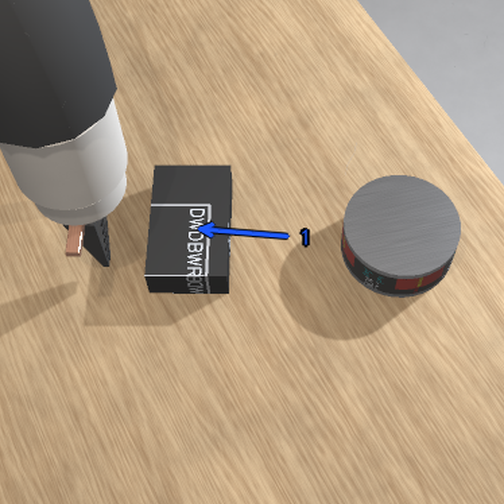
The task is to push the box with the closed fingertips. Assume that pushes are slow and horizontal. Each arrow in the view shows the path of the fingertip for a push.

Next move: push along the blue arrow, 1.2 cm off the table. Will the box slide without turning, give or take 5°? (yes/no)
yes
